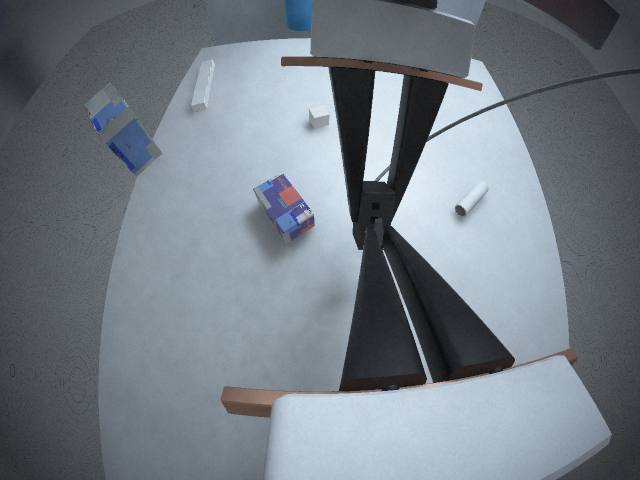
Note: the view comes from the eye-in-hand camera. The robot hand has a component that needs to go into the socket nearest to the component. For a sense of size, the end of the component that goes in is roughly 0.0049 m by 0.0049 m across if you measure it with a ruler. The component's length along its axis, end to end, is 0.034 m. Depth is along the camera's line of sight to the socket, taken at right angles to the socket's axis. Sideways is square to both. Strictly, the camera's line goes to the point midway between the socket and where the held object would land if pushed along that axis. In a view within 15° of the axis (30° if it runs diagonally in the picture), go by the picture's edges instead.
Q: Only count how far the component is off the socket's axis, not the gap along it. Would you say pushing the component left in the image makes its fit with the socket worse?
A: No
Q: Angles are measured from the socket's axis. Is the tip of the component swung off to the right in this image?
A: Yes.
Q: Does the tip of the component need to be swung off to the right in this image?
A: No.
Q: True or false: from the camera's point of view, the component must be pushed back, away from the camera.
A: False
